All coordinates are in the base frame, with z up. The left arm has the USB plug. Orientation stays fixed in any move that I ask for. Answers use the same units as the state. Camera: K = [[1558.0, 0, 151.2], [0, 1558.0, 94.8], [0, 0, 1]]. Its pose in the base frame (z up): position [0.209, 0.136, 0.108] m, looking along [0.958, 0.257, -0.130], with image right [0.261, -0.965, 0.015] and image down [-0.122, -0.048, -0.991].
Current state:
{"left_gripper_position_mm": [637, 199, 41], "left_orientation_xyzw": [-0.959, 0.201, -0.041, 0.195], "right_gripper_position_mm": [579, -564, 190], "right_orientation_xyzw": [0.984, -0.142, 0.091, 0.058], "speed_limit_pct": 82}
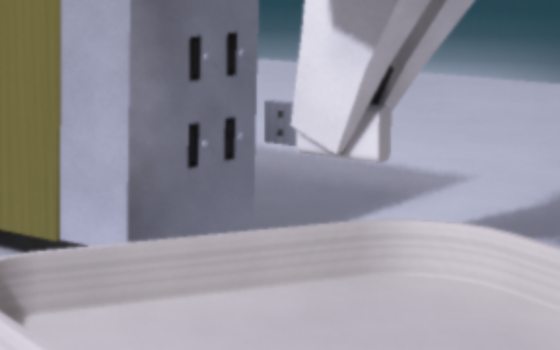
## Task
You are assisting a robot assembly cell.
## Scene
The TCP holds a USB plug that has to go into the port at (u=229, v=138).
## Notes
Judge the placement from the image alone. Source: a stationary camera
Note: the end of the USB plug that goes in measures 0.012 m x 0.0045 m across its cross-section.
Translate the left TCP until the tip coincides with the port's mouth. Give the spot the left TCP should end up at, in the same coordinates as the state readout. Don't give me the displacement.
[641, 211, 34]
